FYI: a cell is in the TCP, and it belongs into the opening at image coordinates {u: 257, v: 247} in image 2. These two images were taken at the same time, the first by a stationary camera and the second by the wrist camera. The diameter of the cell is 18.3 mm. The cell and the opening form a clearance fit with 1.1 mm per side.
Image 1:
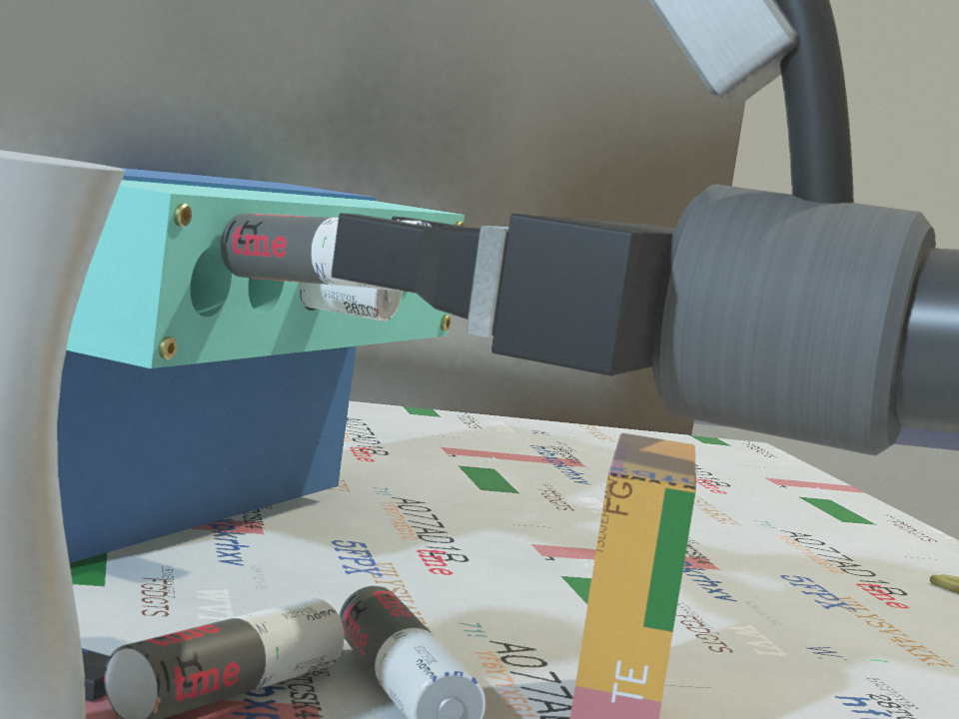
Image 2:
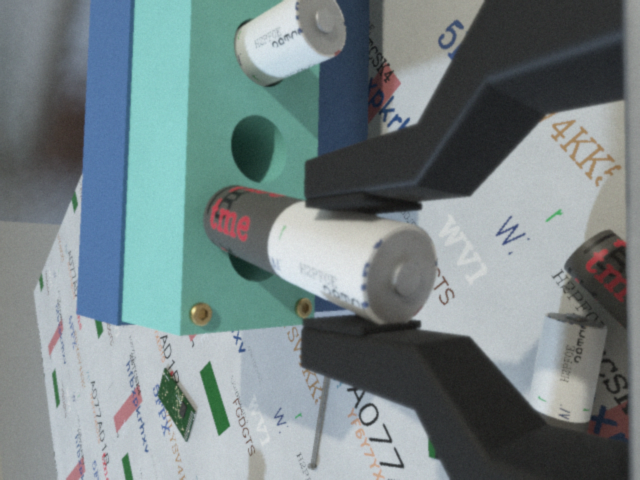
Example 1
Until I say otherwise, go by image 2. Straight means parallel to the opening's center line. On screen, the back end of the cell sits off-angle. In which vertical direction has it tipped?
Down
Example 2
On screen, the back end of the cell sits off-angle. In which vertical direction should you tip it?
Up
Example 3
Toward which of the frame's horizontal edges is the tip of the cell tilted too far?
Toward the top edge
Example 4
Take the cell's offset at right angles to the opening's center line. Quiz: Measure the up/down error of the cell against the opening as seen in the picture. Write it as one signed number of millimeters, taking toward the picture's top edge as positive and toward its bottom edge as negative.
+8.9 mm
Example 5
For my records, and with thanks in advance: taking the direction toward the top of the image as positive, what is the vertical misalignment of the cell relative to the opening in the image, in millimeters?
+8.9 mm
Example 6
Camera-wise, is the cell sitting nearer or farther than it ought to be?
nearer
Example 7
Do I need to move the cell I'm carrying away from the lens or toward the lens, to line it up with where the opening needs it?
I need to move it away from the lens.
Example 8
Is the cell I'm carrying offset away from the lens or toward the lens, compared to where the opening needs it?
It's offset toward the lens.
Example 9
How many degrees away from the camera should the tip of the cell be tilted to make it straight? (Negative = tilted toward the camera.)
-7°
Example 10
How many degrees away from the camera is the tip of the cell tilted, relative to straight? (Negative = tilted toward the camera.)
7°
